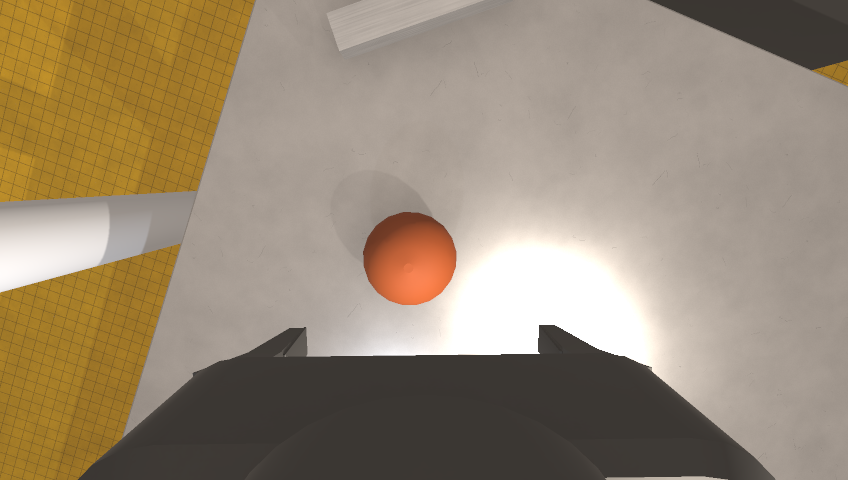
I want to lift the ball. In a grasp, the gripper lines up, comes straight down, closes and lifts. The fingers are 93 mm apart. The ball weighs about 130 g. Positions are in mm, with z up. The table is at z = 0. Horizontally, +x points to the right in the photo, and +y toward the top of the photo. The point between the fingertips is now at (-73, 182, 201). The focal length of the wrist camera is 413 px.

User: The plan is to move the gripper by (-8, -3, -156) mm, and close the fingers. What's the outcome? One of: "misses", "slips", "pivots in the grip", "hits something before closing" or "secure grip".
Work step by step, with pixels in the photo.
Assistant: Open fingertips: (352, 266) and (472, 265)
Their height above the table: 45 mm
Way in: clear.
The fingers overlap it by 28 mm from their tips.
Width at the pads: 70 mm
Once gripped, the pads press on it about 10° from head-on.
Weight: about 130 g
Center of mass: (409, 258), 5 mm horizontally from the middle of where it's gripped
The pads can hold that.
Answer: secure grip
